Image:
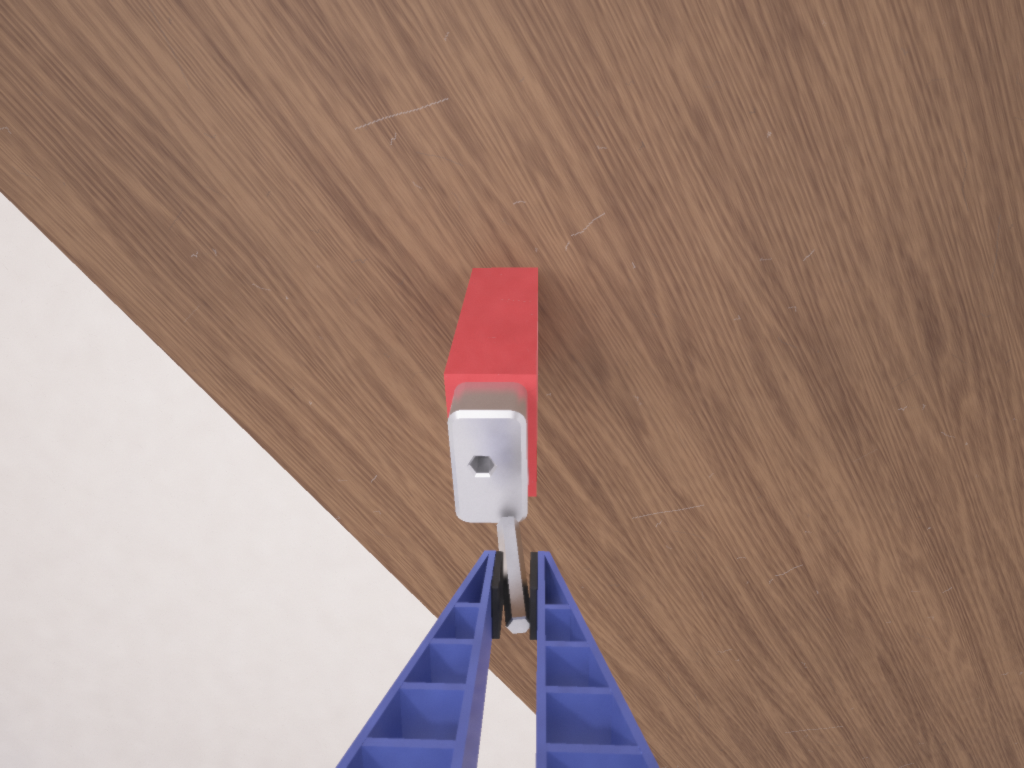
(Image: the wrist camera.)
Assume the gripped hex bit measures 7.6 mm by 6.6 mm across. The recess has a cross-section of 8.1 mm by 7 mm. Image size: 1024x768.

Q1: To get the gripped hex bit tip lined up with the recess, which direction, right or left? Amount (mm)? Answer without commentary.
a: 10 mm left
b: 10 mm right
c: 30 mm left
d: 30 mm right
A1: a
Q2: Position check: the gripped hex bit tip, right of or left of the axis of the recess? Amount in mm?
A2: right, 10 mm
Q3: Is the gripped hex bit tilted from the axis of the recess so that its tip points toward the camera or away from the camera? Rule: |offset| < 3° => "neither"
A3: neither
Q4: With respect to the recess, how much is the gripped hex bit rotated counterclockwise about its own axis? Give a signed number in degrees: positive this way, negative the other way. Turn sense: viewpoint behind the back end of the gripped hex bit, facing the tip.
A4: 0.0
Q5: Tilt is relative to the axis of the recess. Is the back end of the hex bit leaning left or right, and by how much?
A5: Right, 7.1°
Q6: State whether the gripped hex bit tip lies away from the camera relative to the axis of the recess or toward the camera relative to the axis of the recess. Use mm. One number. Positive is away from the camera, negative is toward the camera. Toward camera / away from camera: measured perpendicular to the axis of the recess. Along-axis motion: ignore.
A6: 22
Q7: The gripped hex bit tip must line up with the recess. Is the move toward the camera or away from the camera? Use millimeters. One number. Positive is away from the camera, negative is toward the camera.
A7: -22
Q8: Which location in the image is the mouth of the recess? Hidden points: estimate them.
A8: (481, 466)
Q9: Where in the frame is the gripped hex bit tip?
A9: (507, 523)
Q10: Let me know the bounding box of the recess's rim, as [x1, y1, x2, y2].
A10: [470, 457, 493, 475]
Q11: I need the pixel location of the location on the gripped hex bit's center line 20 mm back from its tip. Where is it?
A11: (512, 568)
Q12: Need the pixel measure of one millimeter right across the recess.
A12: 3.1
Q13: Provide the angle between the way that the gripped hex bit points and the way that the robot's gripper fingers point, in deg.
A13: 18.2°
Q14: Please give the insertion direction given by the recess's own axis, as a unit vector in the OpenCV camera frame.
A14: [0.04, -0.52, 0.86]
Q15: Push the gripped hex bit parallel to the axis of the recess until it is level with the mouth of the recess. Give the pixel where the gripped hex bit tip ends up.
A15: (508, 519)
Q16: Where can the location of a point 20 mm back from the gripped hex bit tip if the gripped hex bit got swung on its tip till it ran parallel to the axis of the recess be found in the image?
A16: (504, 569)
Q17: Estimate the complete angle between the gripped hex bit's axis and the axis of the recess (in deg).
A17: 7.2°
